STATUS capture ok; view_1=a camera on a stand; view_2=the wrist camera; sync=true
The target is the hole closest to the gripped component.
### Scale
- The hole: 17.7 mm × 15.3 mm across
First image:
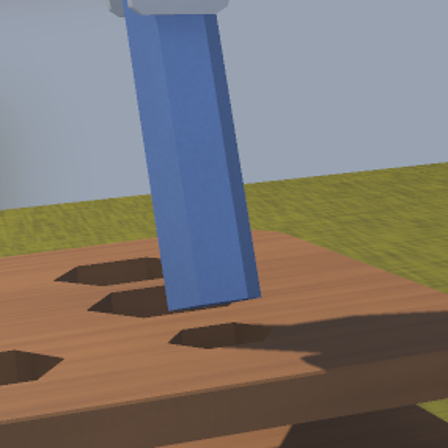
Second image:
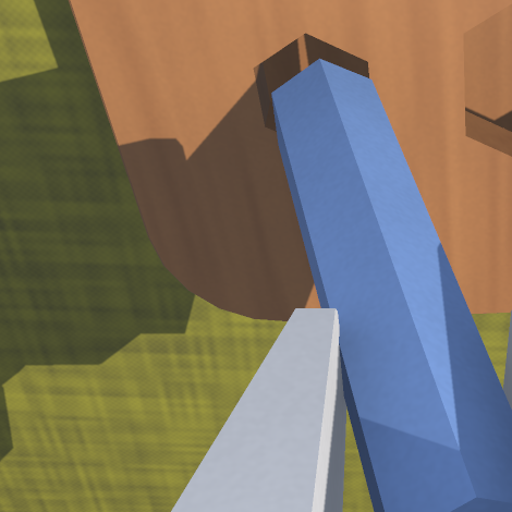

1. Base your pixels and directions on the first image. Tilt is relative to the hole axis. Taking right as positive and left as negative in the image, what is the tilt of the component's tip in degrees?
3.8°
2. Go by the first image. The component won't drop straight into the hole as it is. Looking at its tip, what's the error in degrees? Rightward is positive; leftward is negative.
+3.8°
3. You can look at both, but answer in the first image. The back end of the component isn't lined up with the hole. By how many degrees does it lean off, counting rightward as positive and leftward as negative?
-3.8°
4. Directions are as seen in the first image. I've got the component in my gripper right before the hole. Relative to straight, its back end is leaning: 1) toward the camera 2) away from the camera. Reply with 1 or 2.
2
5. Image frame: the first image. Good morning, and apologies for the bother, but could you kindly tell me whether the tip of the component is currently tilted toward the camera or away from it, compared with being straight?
Toward
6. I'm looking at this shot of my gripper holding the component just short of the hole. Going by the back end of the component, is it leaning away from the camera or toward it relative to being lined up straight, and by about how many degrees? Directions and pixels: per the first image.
Away from the camera, 13.4°
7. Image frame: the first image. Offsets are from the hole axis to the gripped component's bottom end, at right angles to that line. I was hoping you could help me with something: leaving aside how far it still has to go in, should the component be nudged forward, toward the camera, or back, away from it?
forward
